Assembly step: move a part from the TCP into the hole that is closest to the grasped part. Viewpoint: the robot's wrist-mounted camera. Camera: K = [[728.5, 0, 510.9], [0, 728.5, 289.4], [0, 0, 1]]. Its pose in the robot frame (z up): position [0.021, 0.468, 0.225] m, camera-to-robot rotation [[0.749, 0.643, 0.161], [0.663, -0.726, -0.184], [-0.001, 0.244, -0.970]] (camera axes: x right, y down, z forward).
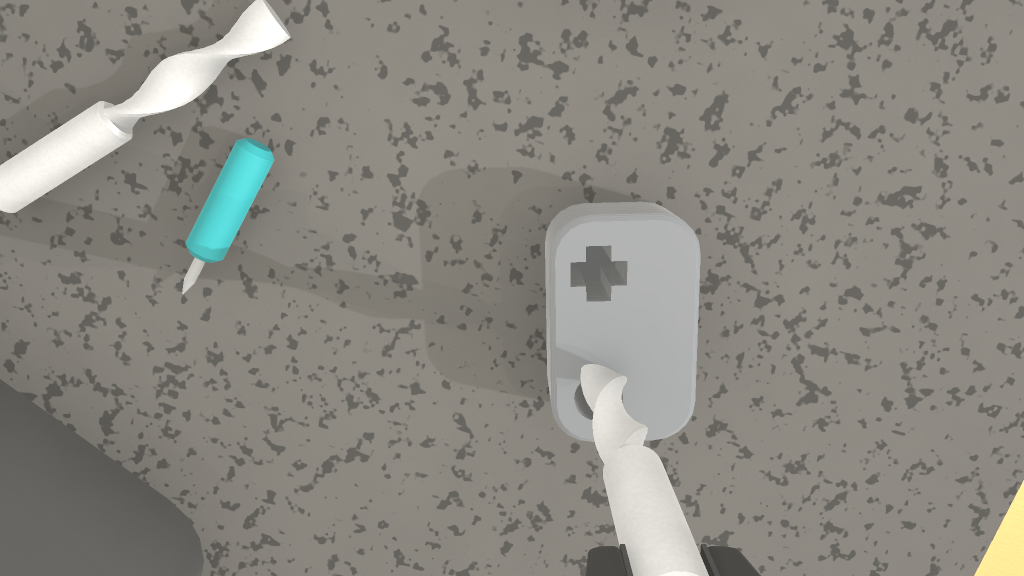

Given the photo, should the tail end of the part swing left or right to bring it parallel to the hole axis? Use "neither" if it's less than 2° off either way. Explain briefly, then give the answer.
Leading end at [601, 375]
50 mm back along its center line: [628, 456]
If it were straight, that would be at [628, 456]
The difference has a component of 0.6 px left
At about 4.51 px/mm, that's 0.6 / 4.51 = 0.1 mm
Its tail end leans asin(0.1 / 50) = 0° that way
Final answer: neither
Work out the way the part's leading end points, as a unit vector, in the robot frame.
[0.00, 0.00, -1.00]
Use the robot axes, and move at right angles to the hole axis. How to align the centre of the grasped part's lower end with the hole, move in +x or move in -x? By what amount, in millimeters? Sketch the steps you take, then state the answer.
Move right ≈ -2.8 mm, along [0.51, 0.86, 0.00]
Move away from the camera ≈ 6.5 mm, along [0.86, -0.51, 0.00]
x: -2.8 × 0.51 + 6.5 × 0.86 = 4.2 mm
Final answer: 4.2 mm +x
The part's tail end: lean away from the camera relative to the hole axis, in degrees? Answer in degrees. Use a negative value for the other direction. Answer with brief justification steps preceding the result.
If it were straight, the part would be seen about 22° from end-on
It's seen about 22° from end-on
Its tail end leans 22 - 22 = 0°
Final answer: 0
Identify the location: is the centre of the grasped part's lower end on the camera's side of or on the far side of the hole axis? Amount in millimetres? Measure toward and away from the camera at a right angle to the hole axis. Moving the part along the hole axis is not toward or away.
6.5 mm to the camera's side
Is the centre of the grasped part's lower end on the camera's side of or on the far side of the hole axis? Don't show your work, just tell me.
Camera's side
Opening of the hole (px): [598, 398]
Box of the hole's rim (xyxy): [574, 375, 622, 420]
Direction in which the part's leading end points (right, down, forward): [0.00, -0.25, 0.97]
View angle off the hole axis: 24°
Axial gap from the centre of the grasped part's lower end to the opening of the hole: 0.2 mm
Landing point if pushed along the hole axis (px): [601, 375]
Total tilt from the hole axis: 0°
